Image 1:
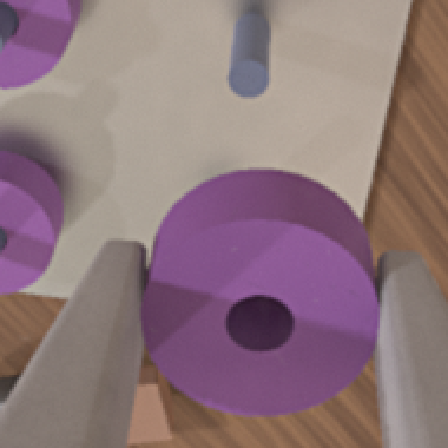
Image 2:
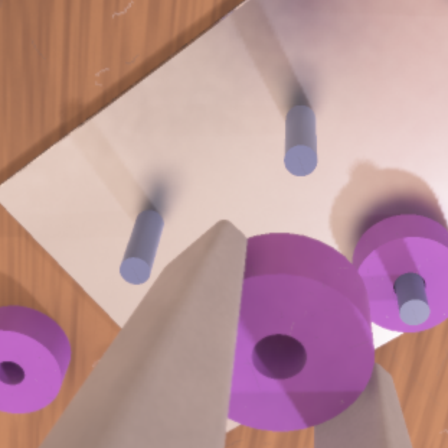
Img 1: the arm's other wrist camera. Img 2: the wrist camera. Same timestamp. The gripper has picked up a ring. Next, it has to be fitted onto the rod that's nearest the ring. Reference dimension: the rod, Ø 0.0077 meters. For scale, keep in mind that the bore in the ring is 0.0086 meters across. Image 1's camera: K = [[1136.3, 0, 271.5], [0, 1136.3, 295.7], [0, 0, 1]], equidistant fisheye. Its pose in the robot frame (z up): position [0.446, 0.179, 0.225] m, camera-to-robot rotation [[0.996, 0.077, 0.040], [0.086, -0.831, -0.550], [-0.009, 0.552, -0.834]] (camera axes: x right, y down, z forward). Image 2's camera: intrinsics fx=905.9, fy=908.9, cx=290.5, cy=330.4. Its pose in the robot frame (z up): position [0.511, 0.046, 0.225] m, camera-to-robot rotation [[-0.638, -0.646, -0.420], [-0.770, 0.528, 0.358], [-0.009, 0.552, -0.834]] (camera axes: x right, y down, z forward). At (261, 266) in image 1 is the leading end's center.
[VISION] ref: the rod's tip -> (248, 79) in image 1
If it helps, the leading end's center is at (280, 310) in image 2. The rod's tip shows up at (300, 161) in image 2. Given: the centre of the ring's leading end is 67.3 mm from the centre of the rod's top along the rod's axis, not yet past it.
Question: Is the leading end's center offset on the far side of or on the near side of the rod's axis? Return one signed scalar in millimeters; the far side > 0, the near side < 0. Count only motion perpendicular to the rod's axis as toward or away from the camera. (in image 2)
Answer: -1.7
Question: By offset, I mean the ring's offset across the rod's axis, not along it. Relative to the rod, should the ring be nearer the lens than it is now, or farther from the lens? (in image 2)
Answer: Farther
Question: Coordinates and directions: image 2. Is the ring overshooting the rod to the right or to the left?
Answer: left
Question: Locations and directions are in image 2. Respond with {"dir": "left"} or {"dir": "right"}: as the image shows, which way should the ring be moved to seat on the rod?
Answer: {"dir": "right"}
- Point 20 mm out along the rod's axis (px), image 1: (245, 124)
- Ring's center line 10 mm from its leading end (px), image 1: (260, 308)
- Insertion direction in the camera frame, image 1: [0.01, -0.55, 0.83]
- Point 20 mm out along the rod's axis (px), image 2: (300, 198)
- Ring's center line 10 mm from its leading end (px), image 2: (279, 344)
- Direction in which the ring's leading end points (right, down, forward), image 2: [0.01, -0.55, 0.83]
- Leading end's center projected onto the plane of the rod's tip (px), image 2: (286, 153)
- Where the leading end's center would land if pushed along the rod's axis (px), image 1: (268, 73)
